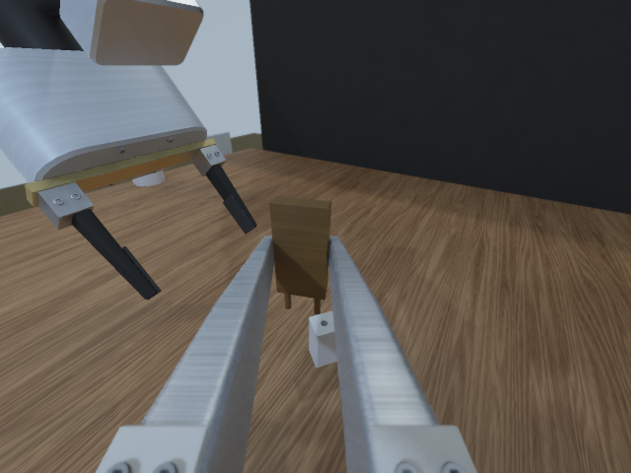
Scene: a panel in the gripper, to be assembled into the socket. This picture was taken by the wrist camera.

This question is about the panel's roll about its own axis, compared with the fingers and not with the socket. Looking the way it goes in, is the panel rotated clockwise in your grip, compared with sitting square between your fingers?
Yes

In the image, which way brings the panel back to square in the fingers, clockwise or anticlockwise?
anticlockwise

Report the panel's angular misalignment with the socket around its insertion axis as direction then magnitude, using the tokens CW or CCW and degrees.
CW 32

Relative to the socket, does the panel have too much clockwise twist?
Yes.

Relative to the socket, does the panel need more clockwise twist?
No.

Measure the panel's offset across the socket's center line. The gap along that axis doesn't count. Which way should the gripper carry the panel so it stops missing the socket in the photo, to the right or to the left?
It should carry it to the right.

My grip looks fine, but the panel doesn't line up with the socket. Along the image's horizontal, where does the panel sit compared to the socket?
To the left of it.

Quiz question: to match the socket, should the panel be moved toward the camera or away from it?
Away from it

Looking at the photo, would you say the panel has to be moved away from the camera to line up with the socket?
Yes
